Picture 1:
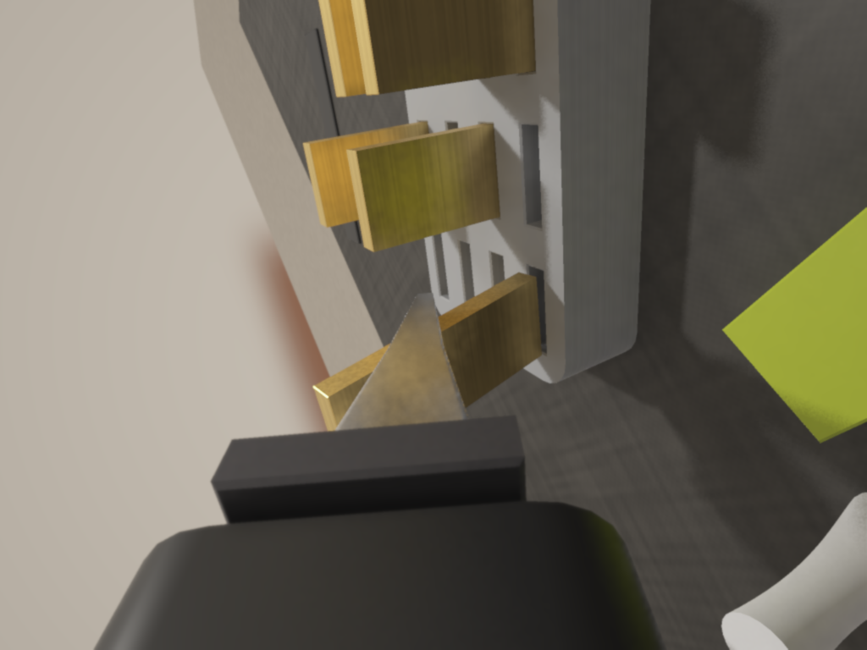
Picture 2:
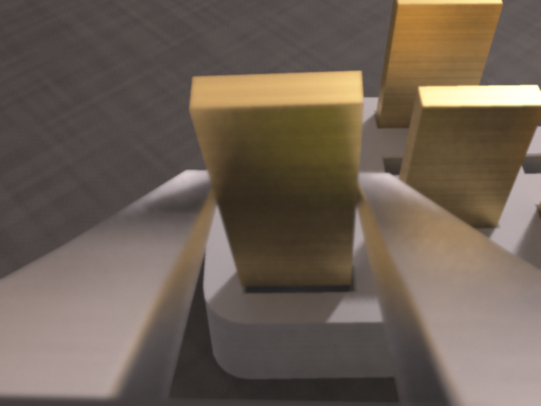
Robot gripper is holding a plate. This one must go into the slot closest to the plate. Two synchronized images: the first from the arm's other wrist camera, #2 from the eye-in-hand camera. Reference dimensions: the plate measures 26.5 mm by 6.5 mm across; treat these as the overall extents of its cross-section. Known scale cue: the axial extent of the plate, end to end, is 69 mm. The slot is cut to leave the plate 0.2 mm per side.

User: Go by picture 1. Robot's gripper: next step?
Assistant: Tilt the plate's back end 9 degrees up in the image and 7 degrees away from the camera, pivoting on its tip. Roll it 2 degrees counterclockwise, as seen from its back end. Move the plate 1.1 mm towards the camera. Then push it straight in.
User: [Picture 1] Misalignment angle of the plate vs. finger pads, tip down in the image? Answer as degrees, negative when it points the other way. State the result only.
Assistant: -4
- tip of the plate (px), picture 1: (531, 314)
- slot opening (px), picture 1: (536, 311)
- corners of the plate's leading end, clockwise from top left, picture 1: (519, 271), (536, 276), (542, 355), (525, 348)
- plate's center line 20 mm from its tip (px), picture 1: (483, 344)
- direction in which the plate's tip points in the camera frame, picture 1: [0.75, -0.42, 0.51]
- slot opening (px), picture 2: (299, 279)
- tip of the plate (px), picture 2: (295, 273)
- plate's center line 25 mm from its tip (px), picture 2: (290, 225)
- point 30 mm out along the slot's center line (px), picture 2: (302, 199)
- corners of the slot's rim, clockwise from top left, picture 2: (244, 268), (352, 267), (355, 290), (244, 292)
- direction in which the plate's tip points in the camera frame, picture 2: [0.07, 0.50, 0.86]
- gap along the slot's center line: 1.6 mm
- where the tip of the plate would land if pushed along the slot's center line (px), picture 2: (295, 277)
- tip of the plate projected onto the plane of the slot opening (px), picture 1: (535, 312)
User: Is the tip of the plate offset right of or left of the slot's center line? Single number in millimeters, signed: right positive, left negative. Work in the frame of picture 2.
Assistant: -0.9
